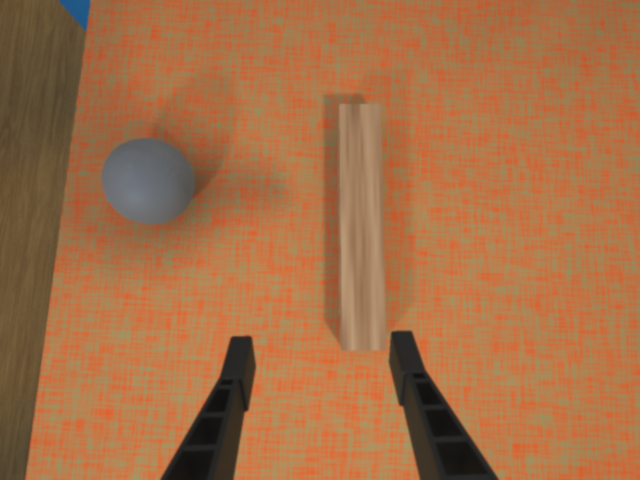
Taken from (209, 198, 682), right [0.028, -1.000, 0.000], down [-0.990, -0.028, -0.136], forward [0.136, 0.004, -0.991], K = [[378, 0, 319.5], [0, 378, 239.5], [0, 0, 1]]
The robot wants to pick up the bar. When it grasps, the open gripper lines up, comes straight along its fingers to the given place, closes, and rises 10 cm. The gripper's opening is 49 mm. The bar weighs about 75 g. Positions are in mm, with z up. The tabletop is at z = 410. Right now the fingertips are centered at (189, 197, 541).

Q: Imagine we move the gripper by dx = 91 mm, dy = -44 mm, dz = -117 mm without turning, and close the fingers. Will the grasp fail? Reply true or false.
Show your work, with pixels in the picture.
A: Open fingertips: (352, 193) and (421, 191)
Their height above the table: 13 mm
Way in: a finger hits the bar at (353, 215).
Answer: true

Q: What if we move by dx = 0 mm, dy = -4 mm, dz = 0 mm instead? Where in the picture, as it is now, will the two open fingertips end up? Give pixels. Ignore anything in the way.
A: (264, 352) and (399, 347)

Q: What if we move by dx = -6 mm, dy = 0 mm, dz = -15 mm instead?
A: (260, 362) and (382, 358)
